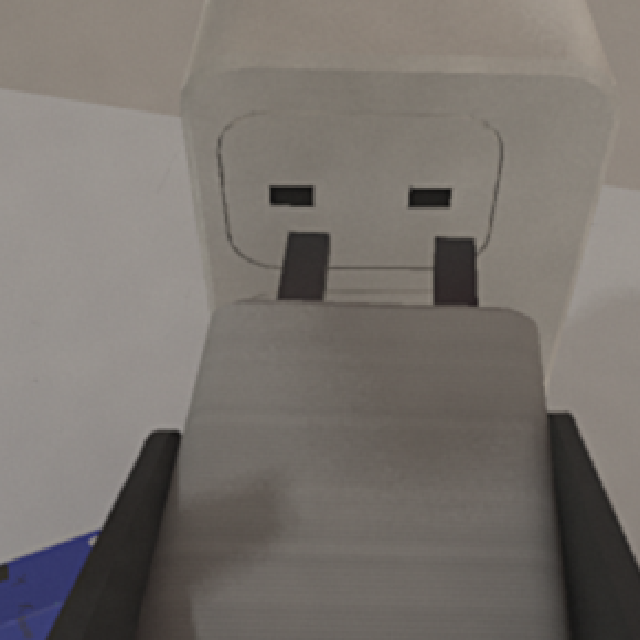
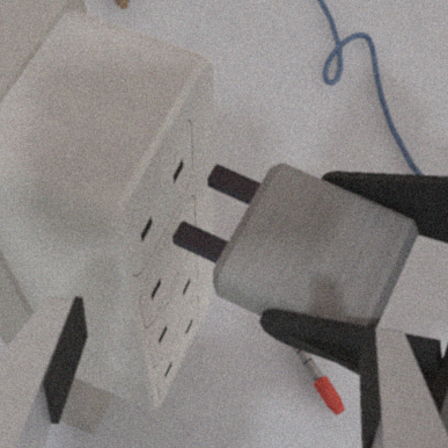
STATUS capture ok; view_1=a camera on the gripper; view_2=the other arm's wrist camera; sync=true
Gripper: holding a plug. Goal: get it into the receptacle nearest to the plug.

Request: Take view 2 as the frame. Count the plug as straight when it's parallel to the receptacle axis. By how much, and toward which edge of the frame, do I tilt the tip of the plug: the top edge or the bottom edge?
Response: 4° toward the bottom edge
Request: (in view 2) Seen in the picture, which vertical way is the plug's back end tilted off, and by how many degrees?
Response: Down, 4°
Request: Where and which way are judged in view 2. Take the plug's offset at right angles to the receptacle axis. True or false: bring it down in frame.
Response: True
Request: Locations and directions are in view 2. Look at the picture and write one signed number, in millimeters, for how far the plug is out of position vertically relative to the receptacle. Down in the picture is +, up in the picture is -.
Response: -2.5 mm
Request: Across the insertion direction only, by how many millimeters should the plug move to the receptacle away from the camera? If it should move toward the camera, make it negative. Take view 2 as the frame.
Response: -2.3 mm
